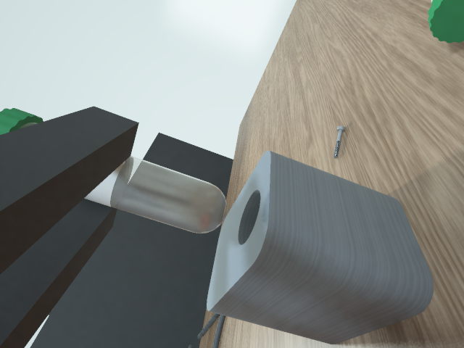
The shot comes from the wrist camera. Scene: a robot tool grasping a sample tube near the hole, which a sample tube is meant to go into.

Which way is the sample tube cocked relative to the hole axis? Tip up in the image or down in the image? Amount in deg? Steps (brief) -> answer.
Tip at (225, 215)
30 mm back along its center line: (153, 191)
If it were straight, that would be at (153, 191)
The difference has a component of 0.0 px up in the image
At about 2.58 px/mm, that's 0.0 / 2.58 = 0.0 mm
Its rear end leans asin(0.0 / 30) = 0° that way
Final answer: 0°
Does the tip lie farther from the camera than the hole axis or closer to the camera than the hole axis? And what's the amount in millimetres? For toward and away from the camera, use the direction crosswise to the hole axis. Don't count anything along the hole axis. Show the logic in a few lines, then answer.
Tip at (225, 215), hole at (248, 216)
Gap along the axis ≈ 11.0 mm
Pushed straight in, it lands at (249, 223)
Its miss has a component of 3.0 px closer to the camera
Scale that way ≈ 0.62 px/mm
Offset = 3.0 / 0.62 = 4.8 mm
Final answer: Closer, 4.8 mm
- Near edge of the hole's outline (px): (256, 218)
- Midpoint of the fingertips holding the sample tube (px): (105, 170)
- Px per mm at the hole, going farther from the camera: 0.6
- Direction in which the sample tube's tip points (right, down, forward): [0.93, 0.33, 0.15]
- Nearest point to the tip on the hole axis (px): (225, 208)
